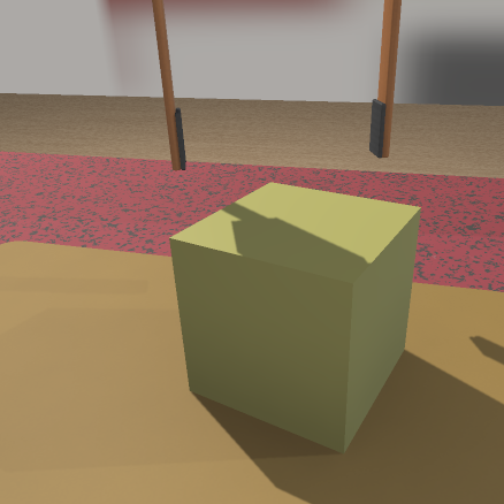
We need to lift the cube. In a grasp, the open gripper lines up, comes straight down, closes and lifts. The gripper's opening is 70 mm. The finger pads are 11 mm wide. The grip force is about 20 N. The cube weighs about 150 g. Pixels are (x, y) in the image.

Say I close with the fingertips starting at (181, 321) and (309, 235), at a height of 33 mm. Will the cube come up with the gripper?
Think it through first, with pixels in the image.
Way in: clear.
The fingers overlap it by 22 mm from their tips.
Width at the pads: 54 mm
Once gripped, the pads press on it head-on.
Weight: about 150 g
Center of mass: (302, 301), 18 mm horizontally from the middle of where it's gripped
The pads can hold that.
Answer: Yes
